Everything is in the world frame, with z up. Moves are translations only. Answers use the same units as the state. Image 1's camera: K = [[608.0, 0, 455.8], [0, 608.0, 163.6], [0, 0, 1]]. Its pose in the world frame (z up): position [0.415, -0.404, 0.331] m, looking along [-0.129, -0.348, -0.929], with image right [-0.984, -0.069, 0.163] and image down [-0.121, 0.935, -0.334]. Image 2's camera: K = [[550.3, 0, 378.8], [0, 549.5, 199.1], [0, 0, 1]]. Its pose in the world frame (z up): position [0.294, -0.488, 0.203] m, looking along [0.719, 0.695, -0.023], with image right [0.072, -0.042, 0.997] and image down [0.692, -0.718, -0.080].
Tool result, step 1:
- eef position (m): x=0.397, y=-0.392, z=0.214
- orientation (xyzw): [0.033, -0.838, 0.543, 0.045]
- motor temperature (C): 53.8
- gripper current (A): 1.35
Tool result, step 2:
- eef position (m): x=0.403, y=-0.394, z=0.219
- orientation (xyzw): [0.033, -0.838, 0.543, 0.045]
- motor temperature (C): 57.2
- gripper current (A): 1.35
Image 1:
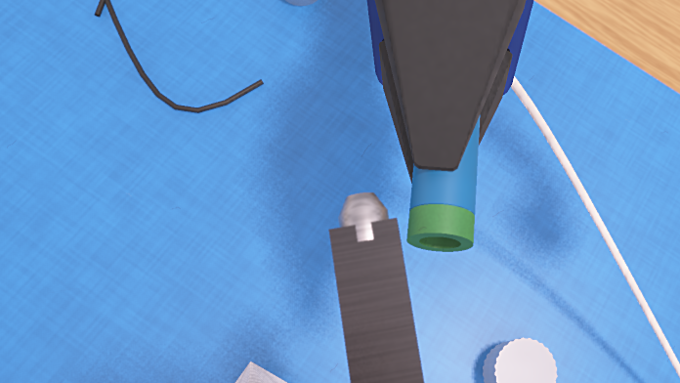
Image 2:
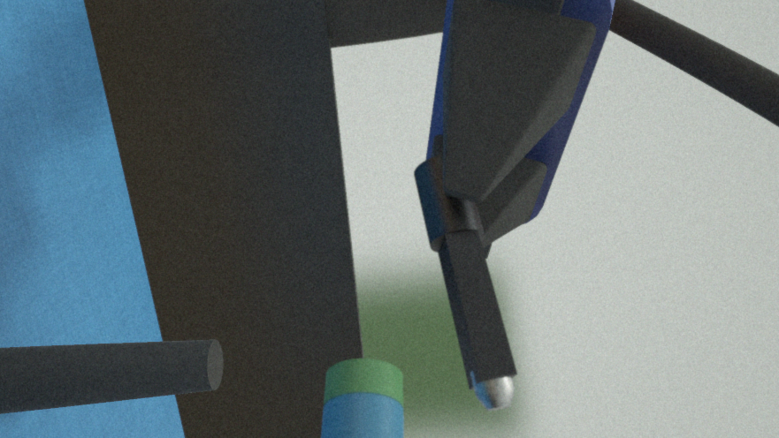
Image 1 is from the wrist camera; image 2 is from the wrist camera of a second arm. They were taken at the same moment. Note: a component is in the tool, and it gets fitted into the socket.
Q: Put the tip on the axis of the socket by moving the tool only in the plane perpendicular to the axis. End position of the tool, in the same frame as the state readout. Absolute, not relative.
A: x=0.384, y=-0.392, z=0.190
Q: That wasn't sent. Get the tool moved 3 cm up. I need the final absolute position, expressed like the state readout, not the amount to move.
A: x=0.403, y=-0.394, z=0.249
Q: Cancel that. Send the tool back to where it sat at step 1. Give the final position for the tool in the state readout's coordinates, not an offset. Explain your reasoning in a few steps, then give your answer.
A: Now at x=0.403, y=-0.394, z=0.219
Move by x=-0.006, y=0.002, z=-0.005
x: 0.403 - 0.006 = 0.397
y: -0.394 + 0.002 = -0.392
z: 0.219 - 0.005 = 0.214
Answer: x=0.397, y=-0.392, z=0.214
